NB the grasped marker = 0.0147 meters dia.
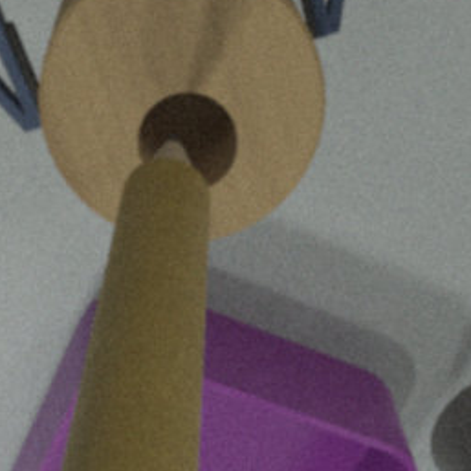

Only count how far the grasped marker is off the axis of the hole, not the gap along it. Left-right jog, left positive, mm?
-2 mm
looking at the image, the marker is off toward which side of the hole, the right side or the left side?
the left side
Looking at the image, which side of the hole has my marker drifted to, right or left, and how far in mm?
Left, 2 mm
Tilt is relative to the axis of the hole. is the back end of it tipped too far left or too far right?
left
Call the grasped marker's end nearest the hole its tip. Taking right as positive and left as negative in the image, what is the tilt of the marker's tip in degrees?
4°
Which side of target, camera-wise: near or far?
Near.
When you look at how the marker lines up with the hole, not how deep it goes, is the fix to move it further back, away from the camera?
Yes
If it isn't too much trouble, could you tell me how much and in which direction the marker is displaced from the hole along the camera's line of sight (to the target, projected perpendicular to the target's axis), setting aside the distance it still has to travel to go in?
3 mm toward the camera
